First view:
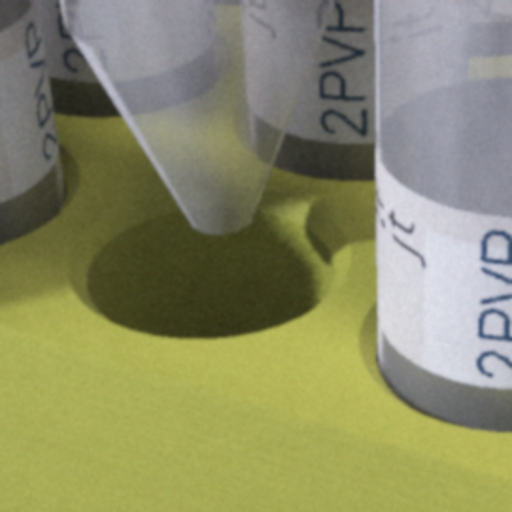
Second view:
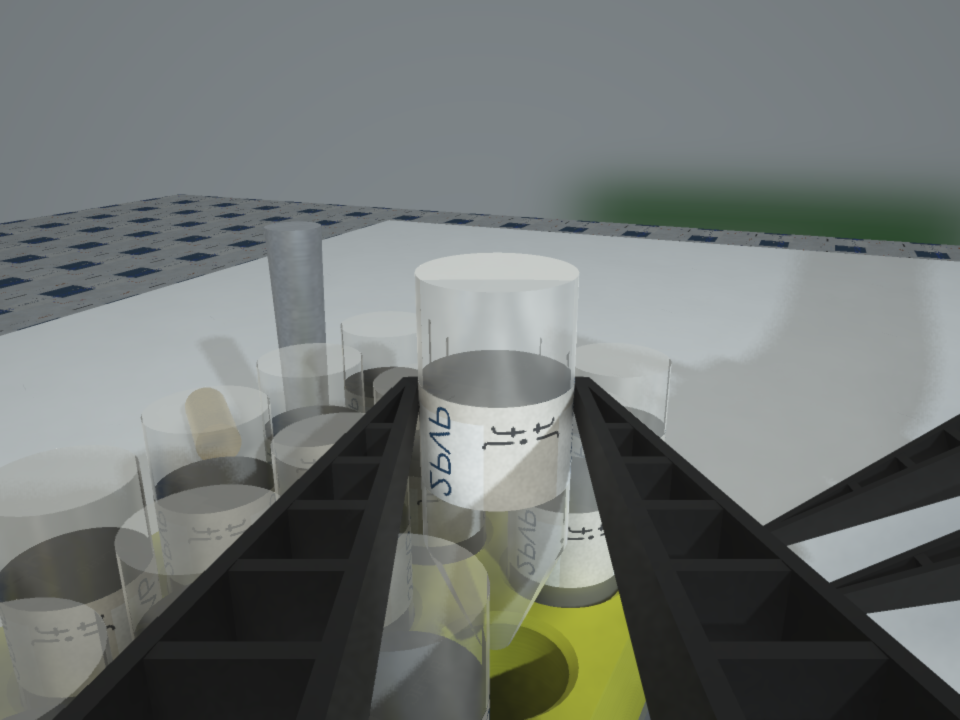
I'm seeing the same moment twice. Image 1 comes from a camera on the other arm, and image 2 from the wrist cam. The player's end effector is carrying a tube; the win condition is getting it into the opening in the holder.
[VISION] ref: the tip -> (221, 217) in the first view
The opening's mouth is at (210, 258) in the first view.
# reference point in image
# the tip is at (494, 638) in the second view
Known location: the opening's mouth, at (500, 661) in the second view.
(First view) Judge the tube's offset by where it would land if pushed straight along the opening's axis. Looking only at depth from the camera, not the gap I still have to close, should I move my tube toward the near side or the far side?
Toward the near side.
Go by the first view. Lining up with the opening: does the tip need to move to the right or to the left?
left
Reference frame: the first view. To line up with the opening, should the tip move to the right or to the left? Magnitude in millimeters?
1.7 mm left
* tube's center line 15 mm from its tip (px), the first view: (209, 96)
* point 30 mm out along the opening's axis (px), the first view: (188, 10)
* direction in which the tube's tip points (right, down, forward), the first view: [0.02, 0.74, 0.67]
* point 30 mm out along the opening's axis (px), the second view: (501, 537)
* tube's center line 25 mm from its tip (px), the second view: (495, 535)
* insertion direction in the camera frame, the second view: [0.00, 0.94, 0.33]
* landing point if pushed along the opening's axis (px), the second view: (494, 656)
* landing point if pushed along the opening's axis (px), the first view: (224, 253)
